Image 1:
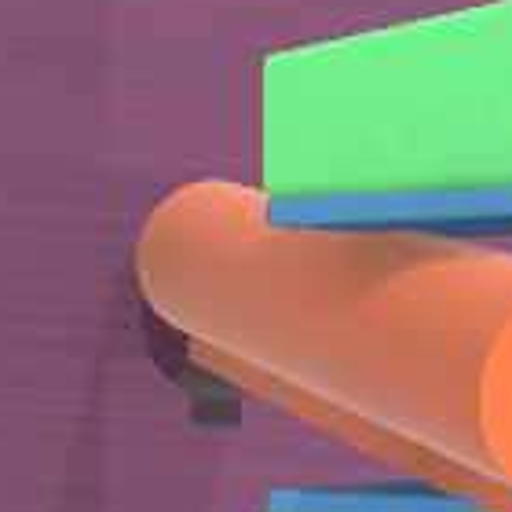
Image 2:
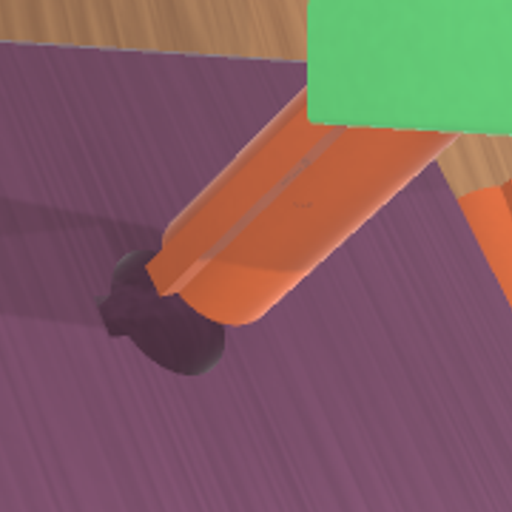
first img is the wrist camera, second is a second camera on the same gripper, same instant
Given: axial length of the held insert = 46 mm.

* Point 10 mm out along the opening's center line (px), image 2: x=273, y=225
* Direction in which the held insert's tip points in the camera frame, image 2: [-0.54, 0.58, 0.61]
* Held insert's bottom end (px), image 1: x=211, y=258
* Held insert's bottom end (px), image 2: x=217, y=267
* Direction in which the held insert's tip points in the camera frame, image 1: [-0.26, -0.14, 0.96]
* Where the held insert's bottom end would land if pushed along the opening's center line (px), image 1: x=198, y=260
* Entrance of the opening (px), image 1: x=222, y=318
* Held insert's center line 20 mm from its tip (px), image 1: x=339, y=304

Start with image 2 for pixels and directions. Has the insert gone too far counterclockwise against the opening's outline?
Yes

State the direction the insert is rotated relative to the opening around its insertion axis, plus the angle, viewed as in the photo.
counterclockwise, 4°

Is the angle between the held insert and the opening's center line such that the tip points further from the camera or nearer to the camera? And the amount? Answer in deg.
7° further
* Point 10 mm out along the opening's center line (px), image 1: x=282, y=315
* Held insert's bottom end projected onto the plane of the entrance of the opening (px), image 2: x=193, y=287
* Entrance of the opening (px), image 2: x=168, y=311
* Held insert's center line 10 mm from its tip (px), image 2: x=306, y=181

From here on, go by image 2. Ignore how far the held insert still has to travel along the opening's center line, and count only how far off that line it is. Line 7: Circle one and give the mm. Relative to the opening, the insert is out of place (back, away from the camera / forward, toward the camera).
Back, away from the camera, 3.3 mm

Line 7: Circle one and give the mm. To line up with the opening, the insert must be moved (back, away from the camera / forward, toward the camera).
Forward, toward the camera, 3.3 mm
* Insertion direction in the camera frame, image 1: [-0.27, 0.00, 0.96]

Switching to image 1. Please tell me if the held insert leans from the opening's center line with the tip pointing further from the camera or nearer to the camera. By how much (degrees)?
1° further
